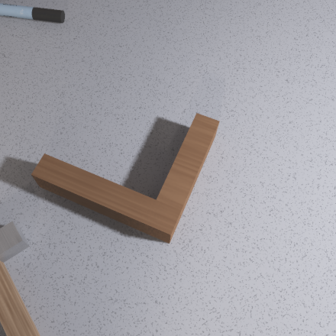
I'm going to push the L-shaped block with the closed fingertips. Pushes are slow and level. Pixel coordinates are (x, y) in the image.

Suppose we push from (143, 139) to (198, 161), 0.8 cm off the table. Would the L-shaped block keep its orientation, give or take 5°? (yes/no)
no

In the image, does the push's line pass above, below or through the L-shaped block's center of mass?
Above it

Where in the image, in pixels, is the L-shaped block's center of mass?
(141, 184)

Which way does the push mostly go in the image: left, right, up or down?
right
